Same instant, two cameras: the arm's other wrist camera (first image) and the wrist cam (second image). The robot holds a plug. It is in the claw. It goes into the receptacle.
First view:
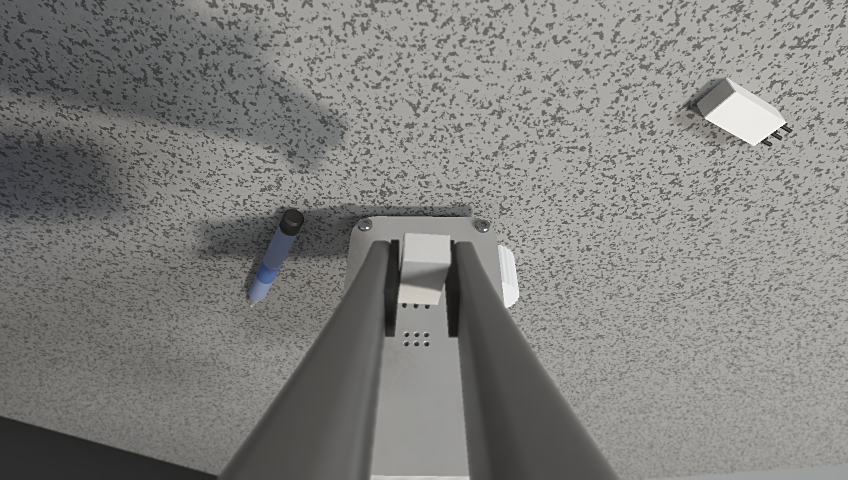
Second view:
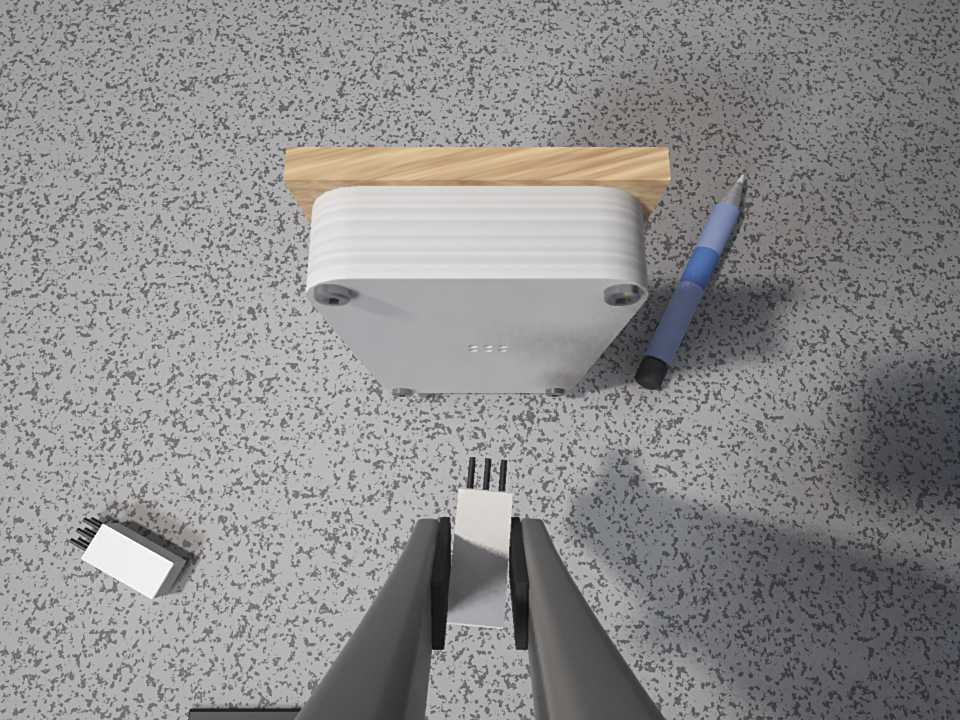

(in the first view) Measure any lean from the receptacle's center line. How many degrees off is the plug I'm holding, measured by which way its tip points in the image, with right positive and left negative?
-5°
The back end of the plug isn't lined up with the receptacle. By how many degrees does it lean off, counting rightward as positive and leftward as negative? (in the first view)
+5°
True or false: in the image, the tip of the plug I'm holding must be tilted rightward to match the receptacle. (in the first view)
True
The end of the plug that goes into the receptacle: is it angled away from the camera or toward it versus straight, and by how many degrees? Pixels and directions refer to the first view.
Away from the camera, 8°
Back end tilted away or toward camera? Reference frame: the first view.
toward
